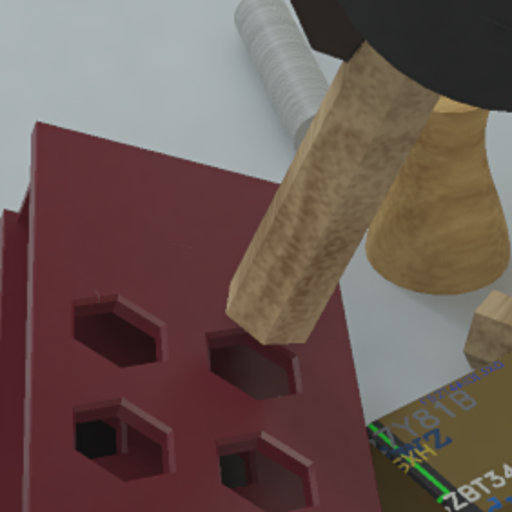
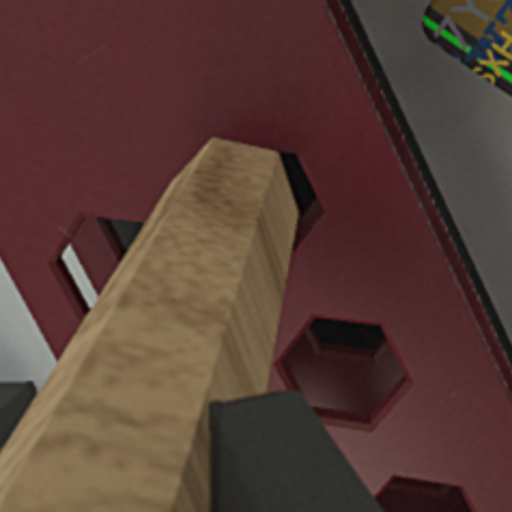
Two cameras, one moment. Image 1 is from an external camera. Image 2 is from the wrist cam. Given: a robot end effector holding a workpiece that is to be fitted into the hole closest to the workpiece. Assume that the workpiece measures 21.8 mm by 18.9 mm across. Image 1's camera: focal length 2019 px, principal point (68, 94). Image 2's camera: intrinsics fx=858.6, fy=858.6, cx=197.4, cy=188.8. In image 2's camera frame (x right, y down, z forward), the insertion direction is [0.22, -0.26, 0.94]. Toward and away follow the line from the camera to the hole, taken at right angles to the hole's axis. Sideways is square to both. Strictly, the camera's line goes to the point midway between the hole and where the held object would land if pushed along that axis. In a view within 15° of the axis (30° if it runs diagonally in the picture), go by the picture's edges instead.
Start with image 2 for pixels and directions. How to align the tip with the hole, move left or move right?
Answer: right
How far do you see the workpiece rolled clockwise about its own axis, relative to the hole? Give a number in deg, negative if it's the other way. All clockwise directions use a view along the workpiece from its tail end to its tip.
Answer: +9
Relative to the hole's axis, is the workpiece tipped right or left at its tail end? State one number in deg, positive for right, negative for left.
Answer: +4
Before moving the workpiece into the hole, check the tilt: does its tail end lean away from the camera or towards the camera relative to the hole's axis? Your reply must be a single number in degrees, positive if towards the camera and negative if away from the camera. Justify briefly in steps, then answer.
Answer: If it were straight, the workpiece would be seen about 19° from end-on
It's seen about 21° from end-on
Its tail end leans 21 - 19 = 2° away from the camera, so its tip points towards the camera
So: -2
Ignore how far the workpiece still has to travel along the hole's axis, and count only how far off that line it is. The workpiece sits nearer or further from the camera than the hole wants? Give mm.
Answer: Nearer, 2.7 mm.
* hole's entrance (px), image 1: (253, 362)
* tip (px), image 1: (267, 312)
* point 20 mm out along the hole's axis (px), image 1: (285, 295)
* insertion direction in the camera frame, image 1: [-0.30, 0.80, 0.52]
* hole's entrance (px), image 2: (258, 206)
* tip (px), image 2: (234, 197)
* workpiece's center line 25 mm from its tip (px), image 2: (210, 257)
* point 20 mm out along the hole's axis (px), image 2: (239, 241)
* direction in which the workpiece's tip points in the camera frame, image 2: [0.17, -0.33, 0.93]
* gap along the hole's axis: 10.7 mm
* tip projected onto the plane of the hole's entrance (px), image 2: (244, 181)
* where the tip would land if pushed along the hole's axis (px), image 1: (251, 347)
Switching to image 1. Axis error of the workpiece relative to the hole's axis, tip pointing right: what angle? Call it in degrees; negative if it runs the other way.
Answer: -2
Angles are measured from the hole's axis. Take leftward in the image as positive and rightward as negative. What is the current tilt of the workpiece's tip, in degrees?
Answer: 2°
